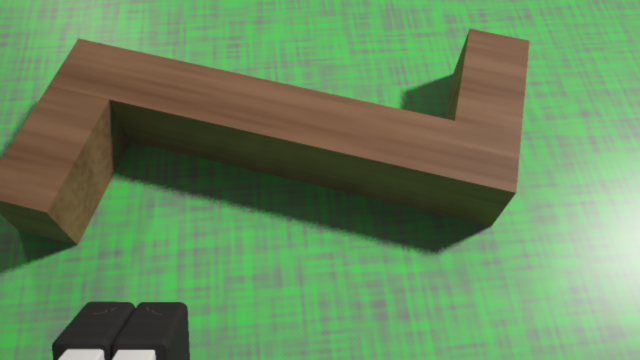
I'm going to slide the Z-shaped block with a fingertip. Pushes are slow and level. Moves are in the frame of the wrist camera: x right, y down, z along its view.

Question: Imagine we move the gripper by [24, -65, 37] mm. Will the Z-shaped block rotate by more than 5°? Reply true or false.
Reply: true

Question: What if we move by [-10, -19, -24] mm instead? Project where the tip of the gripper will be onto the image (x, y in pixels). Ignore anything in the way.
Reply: [16, 275]
